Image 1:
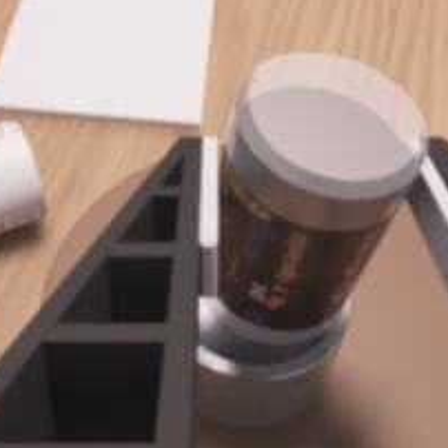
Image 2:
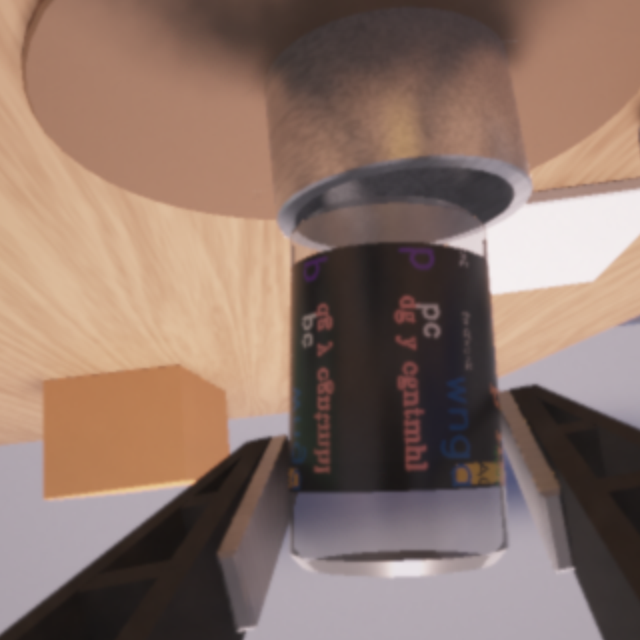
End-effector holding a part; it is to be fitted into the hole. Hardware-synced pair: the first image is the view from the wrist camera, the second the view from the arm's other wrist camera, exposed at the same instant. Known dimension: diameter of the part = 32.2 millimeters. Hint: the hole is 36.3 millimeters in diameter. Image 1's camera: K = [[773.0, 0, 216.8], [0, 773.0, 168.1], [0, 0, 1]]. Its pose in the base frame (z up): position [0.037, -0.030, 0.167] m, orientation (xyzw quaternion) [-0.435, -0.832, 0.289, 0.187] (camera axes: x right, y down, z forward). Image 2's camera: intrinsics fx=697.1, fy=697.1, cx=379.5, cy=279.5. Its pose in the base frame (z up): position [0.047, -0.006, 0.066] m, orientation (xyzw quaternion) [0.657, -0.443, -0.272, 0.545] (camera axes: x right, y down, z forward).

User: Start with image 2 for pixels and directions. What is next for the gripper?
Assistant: Swing the part's back end 6° to the right, pivoting on its leading end. Move the part 3.1 mm to the right. Then guide it straight in.
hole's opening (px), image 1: (254, 286)
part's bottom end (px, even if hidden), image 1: (269, 279)
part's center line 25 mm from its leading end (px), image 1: (297, 209)
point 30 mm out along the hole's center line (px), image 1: (270, 200)
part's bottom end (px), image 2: (388, 227)
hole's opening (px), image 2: (404, 214)
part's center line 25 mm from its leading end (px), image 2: (393, 378)
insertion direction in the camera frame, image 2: [-0.13, -0.96, 0.26]
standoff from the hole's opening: 1.5 mm
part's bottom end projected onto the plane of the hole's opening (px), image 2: (386, 219)
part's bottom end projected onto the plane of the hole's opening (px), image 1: (268, 283)

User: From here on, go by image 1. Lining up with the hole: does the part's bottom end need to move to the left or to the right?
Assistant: left
